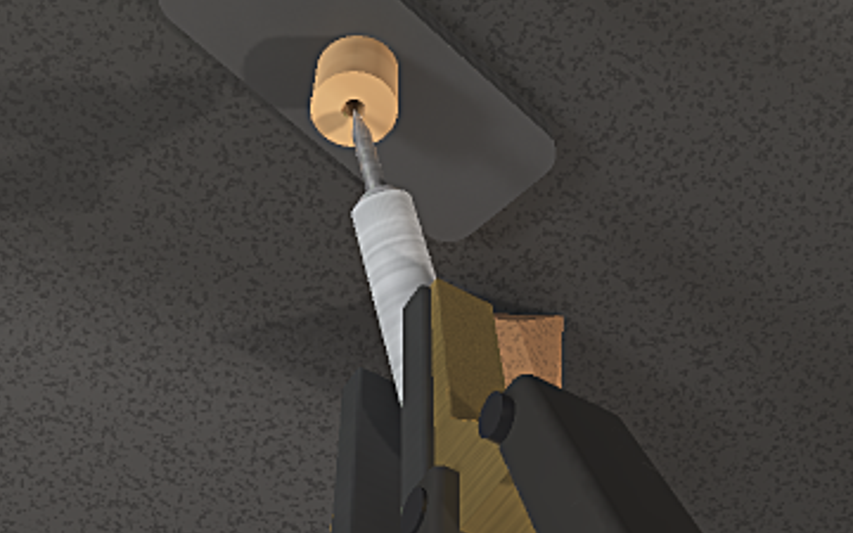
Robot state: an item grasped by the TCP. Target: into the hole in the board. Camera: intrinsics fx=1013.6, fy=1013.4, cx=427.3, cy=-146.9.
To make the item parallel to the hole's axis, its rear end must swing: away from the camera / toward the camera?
Toward

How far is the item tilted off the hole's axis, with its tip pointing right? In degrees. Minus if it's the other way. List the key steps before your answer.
Tip at (354, 110)
30 mm back along its center line: (403, 282)
If it were straight, that would be at (343, 231)
The difference has a component of 66.6 px right
At about 7.0 px/mm, that's 66.6 / 7.0 = 9.5 mm
Its rear end leans asin(9.5 / 30) = 18° that way, so its tip points left
Answer: -18

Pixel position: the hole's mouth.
(354, 109)

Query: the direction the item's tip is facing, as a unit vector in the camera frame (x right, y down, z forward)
[-0.29, -0.67, 0.69]

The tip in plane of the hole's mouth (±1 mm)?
Yes

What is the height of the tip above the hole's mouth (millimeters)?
0.3

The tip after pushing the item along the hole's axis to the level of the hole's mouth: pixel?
(354, 109)

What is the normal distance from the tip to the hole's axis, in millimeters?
0.1
